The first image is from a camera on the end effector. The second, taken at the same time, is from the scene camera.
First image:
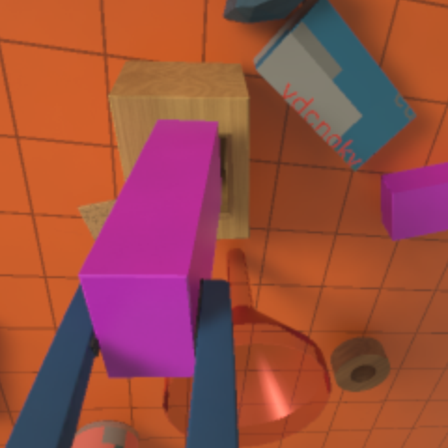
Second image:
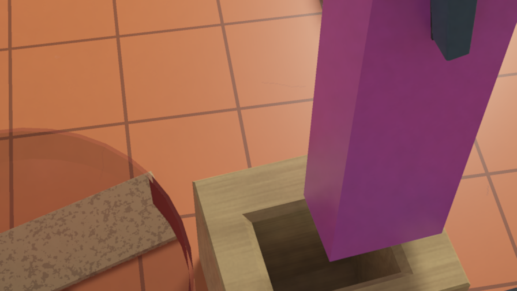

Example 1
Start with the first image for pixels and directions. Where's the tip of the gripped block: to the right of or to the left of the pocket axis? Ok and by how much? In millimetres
Left, 2 mm
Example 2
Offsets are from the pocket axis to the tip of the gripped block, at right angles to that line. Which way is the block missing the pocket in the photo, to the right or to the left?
It's missing it to the left.
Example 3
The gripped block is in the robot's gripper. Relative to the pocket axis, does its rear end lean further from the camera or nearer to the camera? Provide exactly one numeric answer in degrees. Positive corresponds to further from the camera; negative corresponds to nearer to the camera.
-0.6
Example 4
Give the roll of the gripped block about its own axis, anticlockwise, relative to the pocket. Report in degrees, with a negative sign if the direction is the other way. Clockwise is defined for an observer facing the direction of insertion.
0.0
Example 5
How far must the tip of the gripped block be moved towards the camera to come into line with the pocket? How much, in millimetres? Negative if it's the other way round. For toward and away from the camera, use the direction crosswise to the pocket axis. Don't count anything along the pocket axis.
-11
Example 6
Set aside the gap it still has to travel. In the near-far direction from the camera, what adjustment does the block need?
Move it farther from the camera.
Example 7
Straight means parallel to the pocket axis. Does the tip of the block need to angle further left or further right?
Further left
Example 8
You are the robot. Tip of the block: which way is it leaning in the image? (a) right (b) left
a
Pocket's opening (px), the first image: (197, 179)
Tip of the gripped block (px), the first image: (191, 160)
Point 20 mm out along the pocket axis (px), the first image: (196, 206)
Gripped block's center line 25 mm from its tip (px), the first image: (182, 193)
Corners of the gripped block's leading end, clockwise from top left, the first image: (158, 118), (218, 120), (221, 197), (167, 196)
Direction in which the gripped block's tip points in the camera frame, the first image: [-0.07, -0.61, 0.79]
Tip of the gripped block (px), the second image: (371, 214)
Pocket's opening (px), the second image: (326, 243)
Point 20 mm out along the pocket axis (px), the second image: (334, 204)
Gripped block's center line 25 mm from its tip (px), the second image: (385, 151)
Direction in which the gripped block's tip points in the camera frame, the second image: [-0.01, 0.62, 0.79]
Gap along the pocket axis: 8 mm
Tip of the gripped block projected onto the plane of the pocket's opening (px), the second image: (367, 229)
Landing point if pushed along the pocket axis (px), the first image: (192, 151)
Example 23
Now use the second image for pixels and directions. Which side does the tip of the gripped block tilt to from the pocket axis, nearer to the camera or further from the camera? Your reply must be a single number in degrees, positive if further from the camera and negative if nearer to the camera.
-4.9
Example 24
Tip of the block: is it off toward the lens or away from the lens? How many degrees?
Toward the lens, 4.9°
